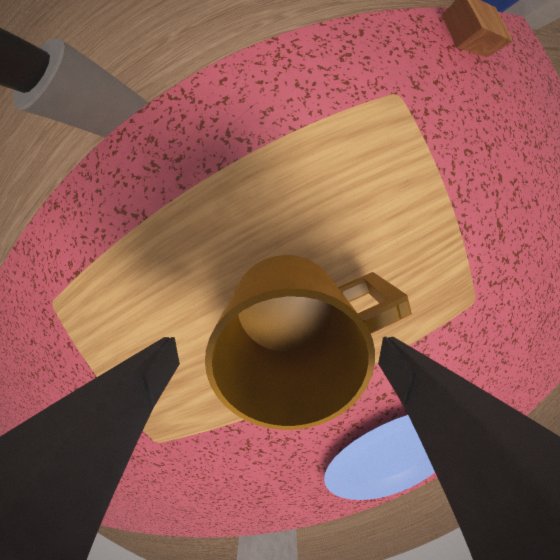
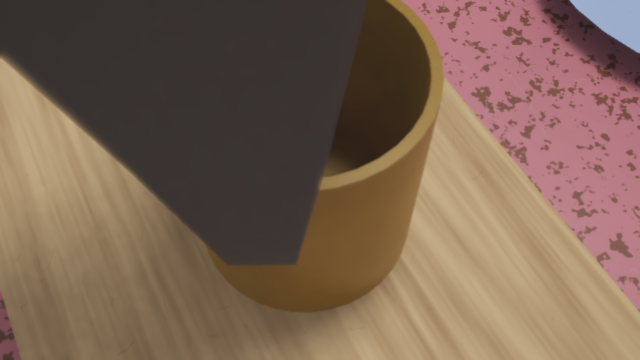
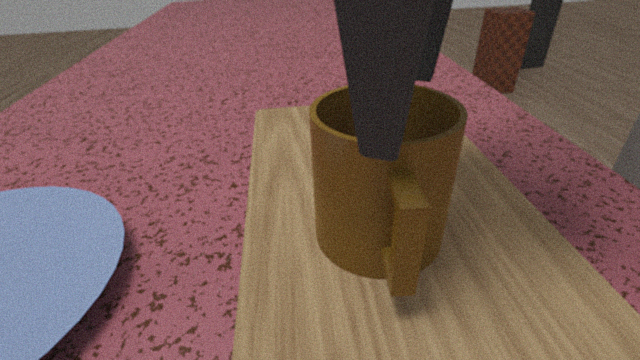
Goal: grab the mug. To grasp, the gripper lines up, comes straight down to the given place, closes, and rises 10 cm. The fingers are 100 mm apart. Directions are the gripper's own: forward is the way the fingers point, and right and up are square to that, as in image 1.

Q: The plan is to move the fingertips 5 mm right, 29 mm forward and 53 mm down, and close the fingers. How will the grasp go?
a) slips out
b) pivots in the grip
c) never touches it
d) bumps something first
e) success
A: a
